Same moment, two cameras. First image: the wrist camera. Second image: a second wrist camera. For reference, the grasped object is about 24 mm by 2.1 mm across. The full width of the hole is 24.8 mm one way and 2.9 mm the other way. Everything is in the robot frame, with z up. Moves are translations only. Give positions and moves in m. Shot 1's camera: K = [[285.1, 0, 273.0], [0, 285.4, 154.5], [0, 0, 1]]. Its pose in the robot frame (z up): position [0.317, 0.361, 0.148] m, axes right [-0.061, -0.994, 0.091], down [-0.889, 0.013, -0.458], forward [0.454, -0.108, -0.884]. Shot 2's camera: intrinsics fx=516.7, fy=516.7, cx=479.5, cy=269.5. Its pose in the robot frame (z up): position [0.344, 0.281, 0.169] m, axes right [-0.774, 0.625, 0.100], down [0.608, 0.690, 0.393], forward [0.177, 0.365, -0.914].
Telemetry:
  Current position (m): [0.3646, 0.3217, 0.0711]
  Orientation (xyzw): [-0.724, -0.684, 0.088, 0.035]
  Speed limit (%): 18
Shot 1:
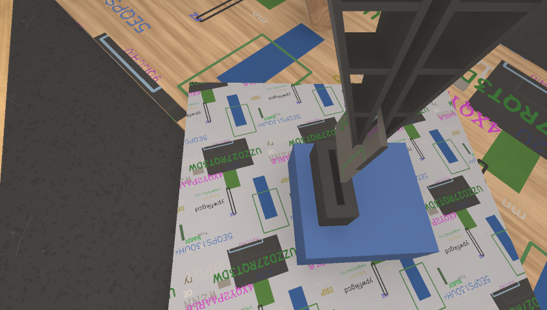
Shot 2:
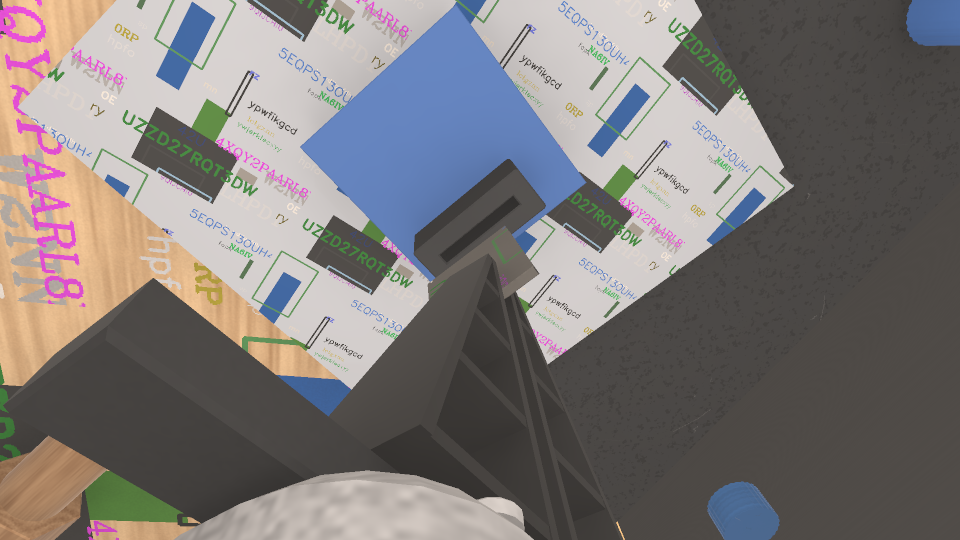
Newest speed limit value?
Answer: 18%
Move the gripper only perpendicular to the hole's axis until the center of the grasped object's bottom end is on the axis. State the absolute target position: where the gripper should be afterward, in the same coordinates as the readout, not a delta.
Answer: [0.3593, 0.3211, 0.0711]
